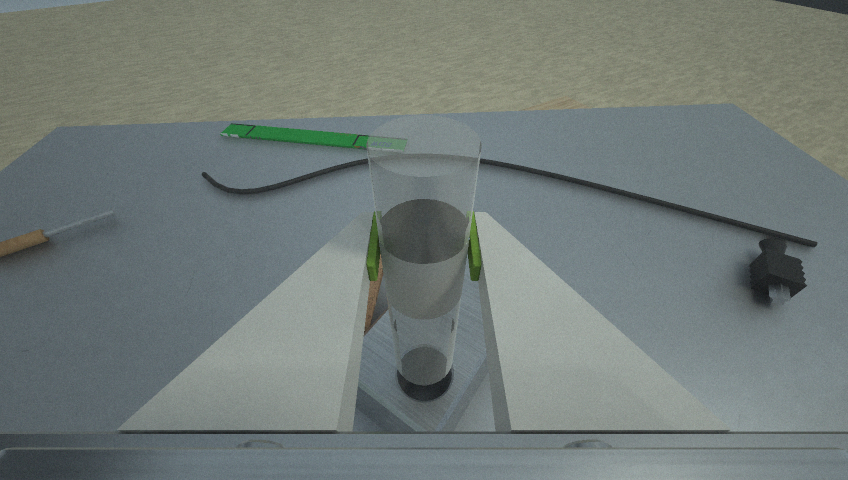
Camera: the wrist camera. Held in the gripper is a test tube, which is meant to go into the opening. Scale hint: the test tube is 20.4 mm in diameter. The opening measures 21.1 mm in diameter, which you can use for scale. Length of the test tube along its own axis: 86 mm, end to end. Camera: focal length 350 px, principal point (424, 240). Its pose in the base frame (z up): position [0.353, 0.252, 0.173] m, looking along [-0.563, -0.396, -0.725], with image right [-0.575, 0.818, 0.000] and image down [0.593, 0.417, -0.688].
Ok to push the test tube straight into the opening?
Yes. It's lined up and straight, so guide it straight in.
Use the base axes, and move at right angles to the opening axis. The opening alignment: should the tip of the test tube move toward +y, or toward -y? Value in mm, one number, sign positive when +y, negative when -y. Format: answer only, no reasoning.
0.1
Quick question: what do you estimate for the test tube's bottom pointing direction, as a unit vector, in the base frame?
[0.00, 0.00, -1.00]
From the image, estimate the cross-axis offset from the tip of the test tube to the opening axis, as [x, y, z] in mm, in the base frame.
[-0.2, 0.1, 0.0]
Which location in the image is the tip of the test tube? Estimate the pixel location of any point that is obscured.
(424, 357)
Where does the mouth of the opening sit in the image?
(424, 371)
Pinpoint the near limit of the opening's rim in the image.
(424, 400)
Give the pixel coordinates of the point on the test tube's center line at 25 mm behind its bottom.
(424, 321)
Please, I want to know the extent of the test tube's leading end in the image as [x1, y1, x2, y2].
[398, 334, 449, 383]
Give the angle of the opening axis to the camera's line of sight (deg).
22.9
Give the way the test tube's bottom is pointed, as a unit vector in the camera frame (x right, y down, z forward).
[0.00, 0.69, 0.73]
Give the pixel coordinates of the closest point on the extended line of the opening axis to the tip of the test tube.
(424, 357)
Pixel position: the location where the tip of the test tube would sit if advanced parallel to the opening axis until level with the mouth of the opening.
(424, 371)
